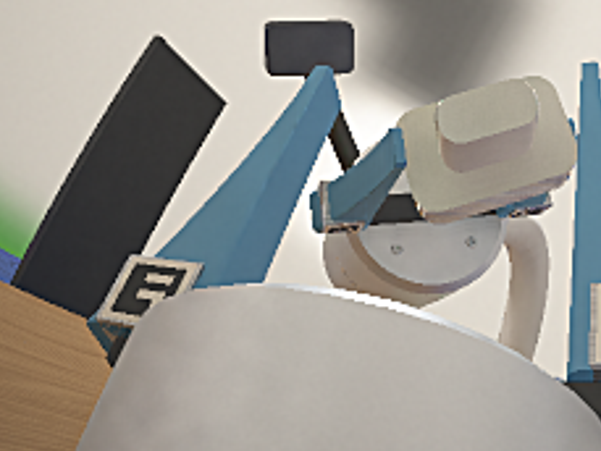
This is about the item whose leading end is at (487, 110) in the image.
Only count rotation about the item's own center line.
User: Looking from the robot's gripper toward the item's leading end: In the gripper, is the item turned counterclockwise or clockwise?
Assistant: clockwise
